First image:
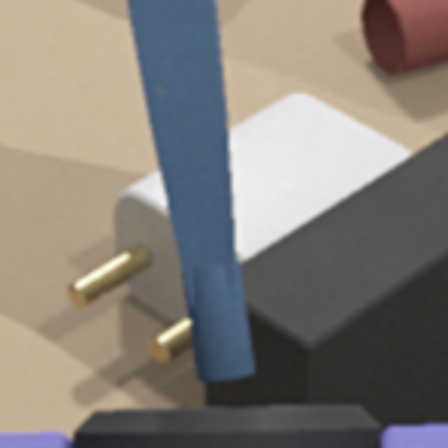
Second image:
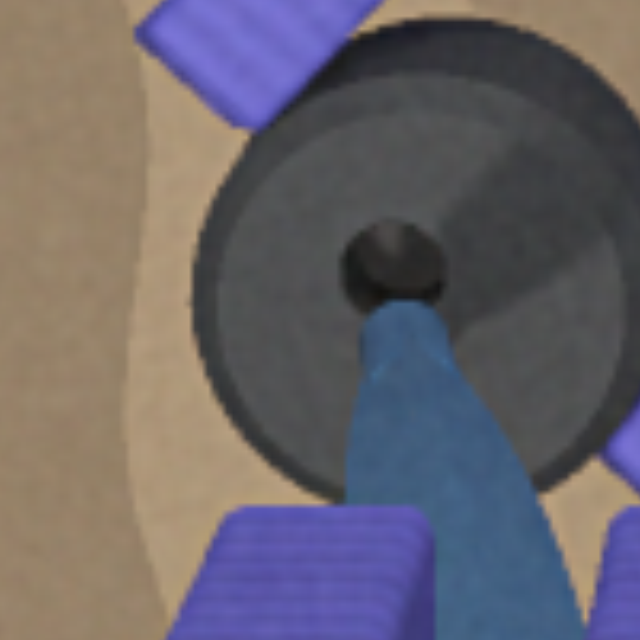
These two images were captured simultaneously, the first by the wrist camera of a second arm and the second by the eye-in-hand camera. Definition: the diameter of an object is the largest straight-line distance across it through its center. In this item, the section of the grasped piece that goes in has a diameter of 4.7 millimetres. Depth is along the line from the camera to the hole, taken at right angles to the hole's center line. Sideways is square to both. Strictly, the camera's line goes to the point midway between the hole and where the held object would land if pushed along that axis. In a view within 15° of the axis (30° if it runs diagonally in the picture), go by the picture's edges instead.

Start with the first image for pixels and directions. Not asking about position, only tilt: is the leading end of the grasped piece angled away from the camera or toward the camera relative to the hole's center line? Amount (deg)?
away, 6.5°

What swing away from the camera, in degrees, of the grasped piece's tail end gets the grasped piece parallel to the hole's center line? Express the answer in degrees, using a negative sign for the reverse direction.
6.5

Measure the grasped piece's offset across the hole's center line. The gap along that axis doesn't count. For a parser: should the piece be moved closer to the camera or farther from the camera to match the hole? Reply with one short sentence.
It should be moved closer to the camera.

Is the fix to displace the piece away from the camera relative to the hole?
No

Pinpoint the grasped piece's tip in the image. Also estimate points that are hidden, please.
(226, 377)

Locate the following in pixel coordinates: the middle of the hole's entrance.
(257, 407)

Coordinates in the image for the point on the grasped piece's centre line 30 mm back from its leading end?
(173, 10)

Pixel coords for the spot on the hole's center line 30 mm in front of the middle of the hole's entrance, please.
(255, 38)

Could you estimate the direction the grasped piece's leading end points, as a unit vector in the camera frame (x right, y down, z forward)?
[0.14, 0.99, 0.00]

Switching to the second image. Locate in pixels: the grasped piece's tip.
(403, 343)

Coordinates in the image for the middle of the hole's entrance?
(393, 274)

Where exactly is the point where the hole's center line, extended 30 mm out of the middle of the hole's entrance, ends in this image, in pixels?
(317, 451)

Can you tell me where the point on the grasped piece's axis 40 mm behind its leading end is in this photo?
(465, 602)

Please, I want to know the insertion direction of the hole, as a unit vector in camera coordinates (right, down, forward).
[-0.03, -0.18, 0.98]

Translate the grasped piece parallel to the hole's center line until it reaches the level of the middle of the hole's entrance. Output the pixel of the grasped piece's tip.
(408, 329)

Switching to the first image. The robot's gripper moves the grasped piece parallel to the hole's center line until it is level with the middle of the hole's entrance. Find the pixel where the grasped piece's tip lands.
(226, 407)

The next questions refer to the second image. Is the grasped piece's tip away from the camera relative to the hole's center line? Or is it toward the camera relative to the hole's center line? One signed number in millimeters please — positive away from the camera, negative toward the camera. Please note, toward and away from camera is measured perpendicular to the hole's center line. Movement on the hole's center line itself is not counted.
3

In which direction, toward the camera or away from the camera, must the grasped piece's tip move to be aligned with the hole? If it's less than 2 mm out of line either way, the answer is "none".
toward

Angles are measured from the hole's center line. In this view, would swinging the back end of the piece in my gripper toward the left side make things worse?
No

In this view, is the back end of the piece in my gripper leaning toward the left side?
No
